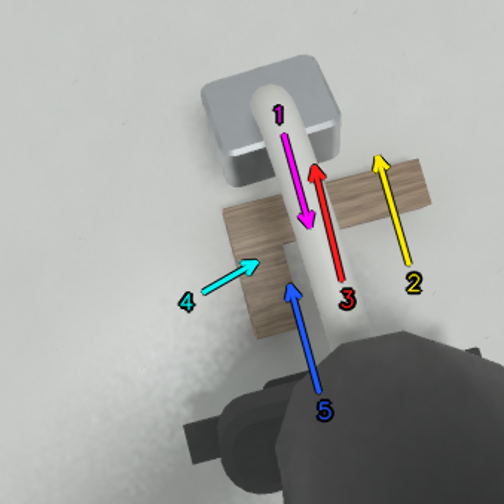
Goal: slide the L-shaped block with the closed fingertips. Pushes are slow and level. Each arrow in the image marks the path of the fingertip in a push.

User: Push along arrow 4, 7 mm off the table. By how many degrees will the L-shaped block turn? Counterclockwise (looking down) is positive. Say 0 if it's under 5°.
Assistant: 0
